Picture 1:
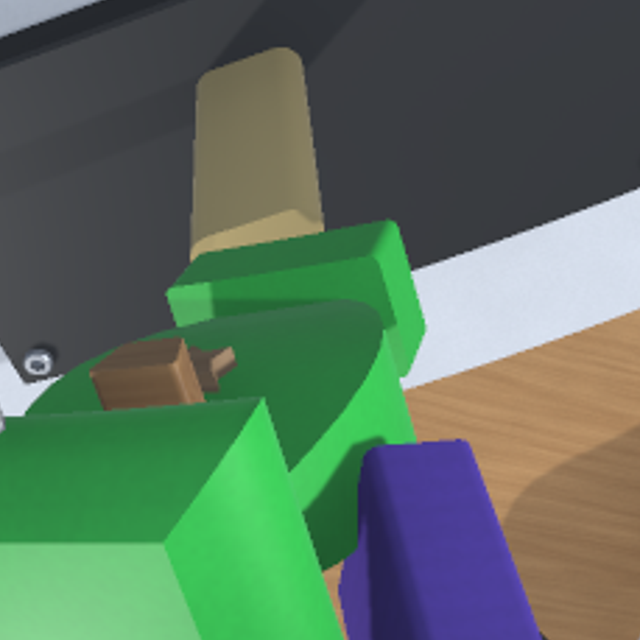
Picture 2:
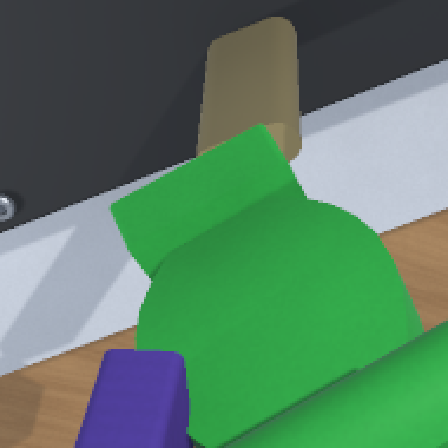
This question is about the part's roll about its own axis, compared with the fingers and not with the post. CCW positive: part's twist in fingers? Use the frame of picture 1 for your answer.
+21°
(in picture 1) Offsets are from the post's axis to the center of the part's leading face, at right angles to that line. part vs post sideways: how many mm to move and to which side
6 mm, left
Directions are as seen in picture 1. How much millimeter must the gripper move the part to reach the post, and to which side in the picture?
6 mm to the left
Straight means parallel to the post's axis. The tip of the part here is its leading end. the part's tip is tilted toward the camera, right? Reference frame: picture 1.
no
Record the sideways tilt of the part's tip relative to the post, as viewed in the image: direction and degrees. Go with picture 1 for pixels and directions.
Right, 19°
